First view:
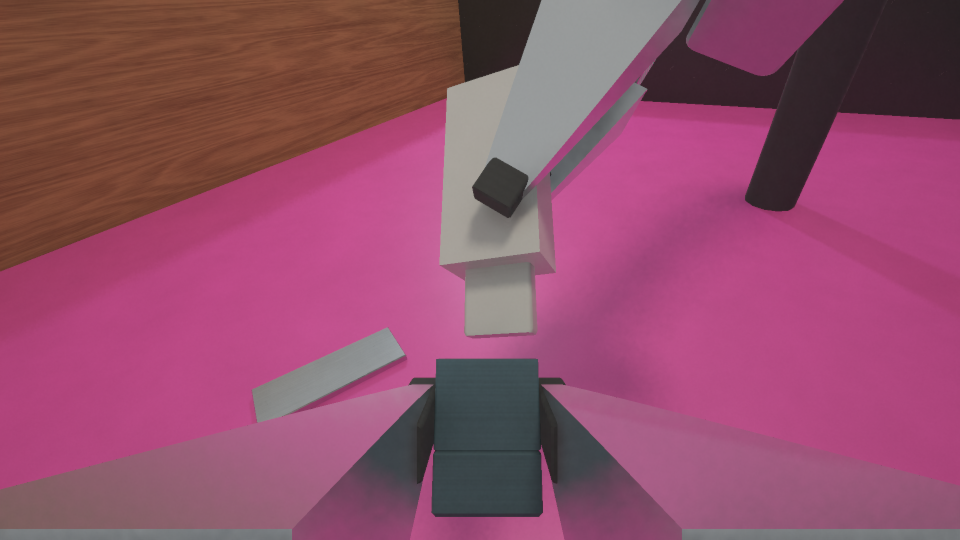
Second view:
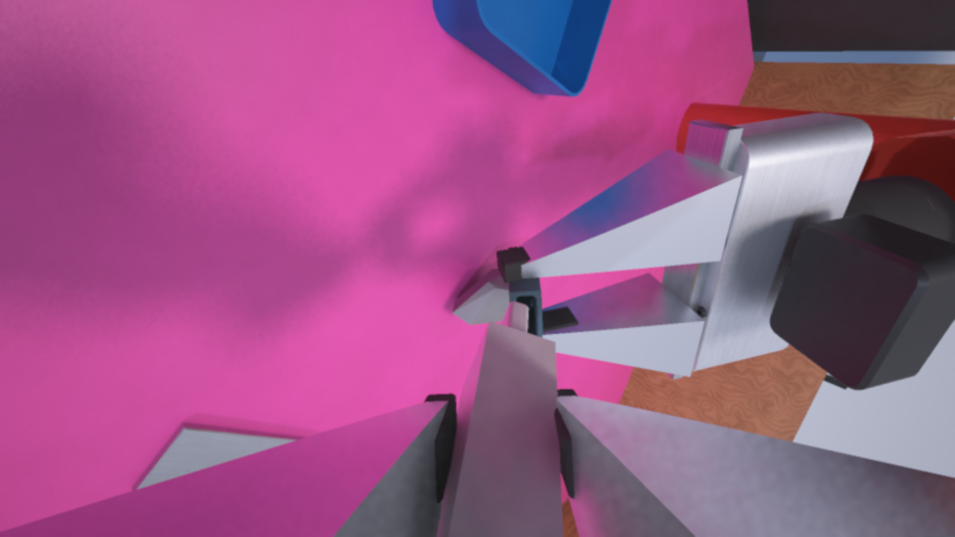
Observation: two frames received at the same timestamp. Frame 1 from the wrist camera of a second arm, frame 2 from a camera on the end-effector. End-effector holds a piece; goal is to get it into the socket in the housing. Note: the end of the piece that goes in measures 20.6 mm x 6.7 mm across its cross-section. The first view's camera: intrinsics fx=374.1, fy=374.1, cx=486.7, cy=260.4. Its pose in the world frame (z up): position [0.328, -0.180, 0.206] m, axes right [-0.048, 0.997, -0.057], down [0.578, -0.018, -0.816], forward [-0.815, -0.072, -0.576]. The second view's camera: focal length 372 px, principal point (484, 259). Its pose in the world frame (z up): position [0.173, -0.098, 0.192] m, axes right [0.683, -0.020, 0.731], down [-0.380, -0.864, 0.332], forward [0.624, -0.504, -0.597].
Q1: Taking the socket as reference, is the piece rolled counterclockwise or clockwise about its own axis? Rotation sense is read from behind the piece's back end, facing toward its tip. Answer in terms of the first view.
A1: clockwise
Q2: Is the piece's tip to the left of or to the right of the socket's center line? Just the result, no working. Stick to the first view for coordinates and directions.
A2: right
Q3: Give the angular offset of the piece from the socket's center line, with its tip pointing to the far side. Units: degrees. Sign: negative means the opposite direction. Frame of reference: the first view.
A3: -5
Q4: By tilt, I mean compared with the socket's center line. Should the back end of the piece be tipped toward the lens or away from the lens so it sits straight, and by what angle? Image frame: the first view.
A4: Toward the lens, 5°
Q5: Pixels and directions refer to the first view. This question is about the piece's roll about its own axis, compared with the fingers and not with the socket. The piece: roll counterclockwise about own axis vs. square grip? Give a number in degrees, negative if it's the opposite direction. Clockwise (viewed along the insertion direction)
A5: -20
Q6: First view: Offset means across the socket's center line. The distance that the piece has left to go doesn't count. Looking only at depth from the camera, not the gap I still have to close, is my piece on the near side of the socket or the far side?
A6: It's on the far side.
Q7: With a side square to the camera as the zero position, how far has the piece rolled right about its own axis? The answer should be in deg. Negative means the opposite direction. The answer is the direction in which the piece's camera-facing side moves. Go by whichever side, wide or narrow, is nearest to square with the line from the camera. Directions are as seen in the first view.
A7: -20
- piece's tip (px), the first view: (500, 335)
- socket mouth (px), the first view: (487, 358)
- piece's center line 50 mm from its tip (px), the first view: (498, 181)
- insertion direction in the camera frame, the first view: [0.00, 0.97, -0.25]
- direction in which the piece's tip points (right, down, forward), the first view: [0.00, 0.94, -0.33]
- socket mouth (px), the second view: (526, 319)
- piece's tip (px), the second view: (510, 323)
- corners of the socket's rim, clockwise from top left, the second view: (515, 297), (535, 296), (536, 340), (518, 341)
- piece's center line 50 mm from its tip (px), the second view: (495, 460)
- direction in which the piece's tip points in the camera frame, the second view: [0.13, -0.51, 0.85]
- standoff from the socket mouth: 6 mm
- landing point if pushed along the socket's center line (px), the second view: (510, 312)
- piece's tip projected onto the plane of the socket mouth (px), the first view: (500, 358)
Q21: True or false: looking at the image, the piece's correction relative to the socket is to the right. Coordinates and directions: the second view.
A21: True
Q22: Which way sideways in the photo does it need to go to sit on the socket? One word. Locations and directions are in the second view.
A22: right
